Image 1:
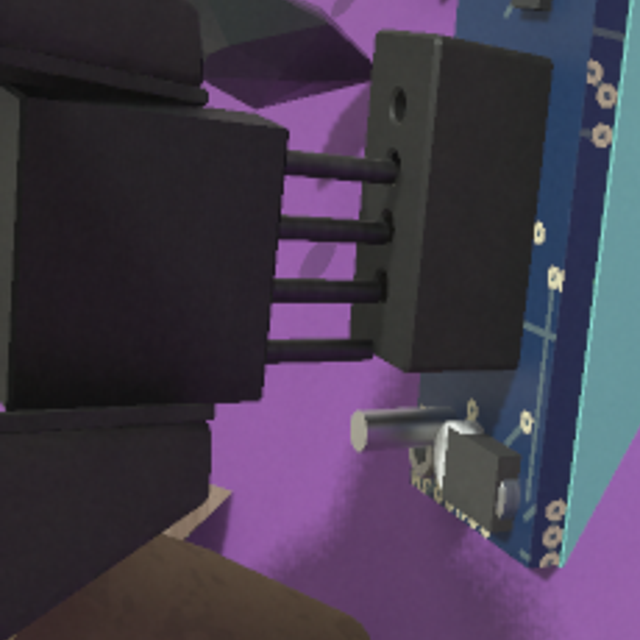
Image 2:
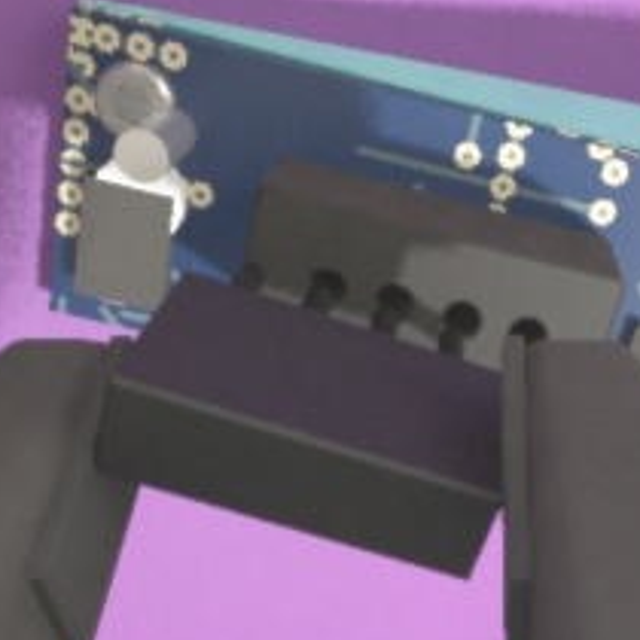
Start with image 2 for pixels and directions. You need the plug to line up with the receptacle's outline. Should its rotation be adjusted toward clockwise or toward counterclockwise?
It should be adjusted toward counterclockwise.
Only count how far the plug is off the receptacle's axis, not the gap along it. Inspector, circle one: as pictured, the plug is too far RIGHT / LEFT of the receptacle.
Left
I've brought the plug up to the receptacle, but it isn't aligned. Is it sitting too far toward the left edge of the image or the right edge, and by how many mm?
The left edge, 5.4 mm
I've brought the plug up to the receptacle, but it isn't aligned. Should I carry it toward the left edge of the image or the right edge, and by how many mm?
The right edge, 5.4 mm
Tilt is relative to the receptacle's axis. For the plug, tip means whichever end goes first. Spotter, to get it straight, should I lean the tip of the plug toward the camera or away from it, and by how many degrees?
Away from the camera, 2°
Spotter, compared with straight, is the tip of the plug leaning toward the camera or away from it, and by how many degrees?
Toward the camera, 2°
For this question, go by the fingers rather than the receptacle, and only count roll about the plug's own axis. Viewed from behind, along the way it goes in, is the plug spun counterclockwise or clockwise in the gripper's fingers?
clockwise
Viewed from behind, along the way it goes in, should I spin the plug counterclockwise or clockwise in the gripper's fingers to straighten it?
counterclockwise
